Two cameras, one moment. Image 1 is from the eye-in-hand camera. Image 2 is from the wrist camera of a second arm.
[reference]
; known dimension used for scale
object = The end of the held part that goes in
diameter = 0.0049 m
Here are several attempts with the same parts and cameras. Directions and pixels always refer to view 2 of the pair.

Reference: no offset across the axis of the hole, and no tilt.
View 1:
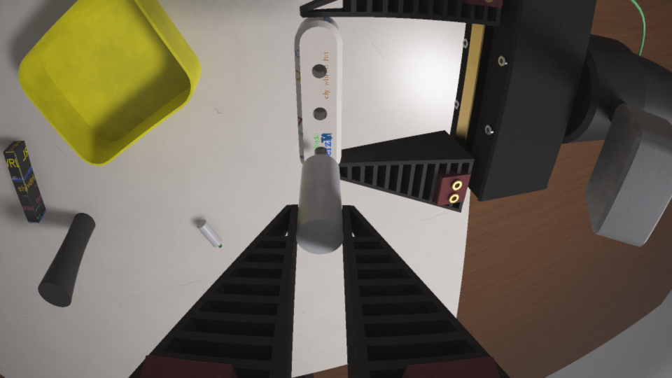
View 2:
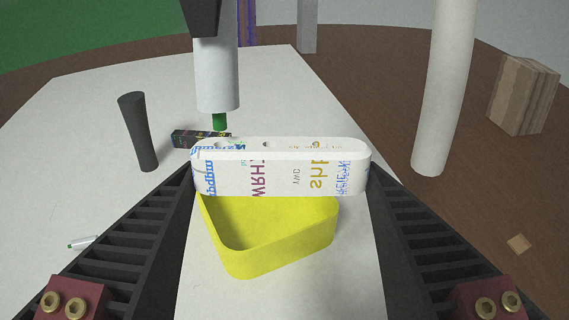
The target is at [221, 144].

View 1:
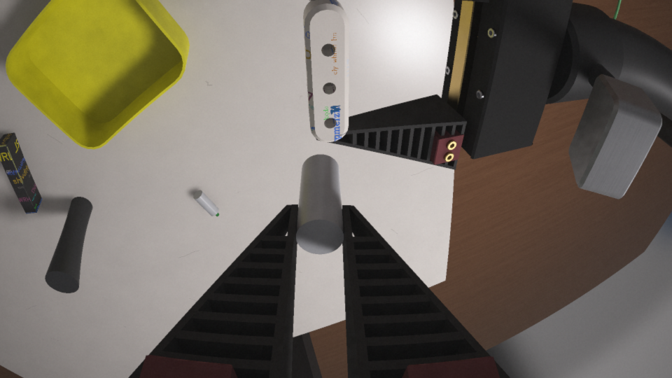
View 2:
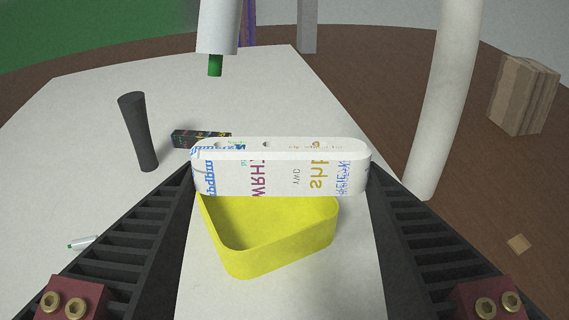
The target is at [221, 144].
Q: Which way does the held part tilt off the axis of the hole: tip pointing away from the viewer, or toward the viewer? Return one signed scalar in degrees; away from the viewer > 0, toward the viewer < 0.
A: -3.0

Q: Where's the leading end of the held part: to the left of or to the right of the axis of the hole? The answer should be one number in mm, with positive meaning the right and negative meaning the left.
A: -1
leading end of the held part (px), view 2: [214, 75]

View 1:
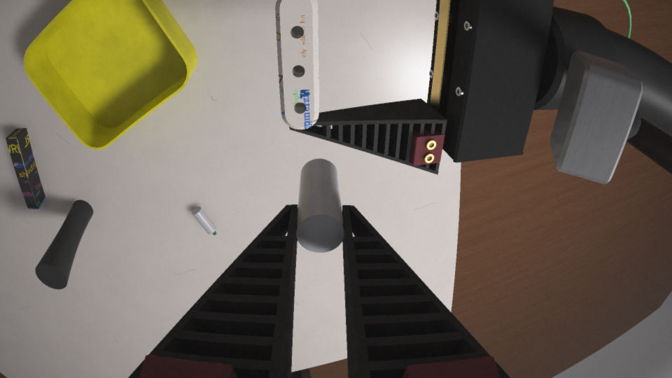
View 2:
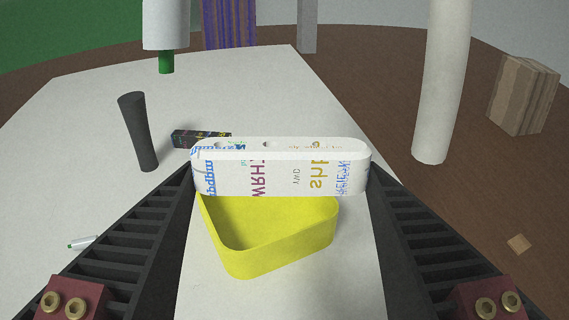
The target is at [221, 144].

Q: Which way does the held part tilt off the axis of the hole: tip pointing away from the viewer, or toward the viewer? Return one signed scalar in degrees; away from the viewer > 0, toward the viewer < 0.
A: 2.0

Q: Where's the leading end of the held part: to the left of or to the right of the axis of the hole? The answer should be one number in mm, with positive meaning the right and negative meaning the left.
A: -16
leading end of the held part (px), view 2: [166, 72]
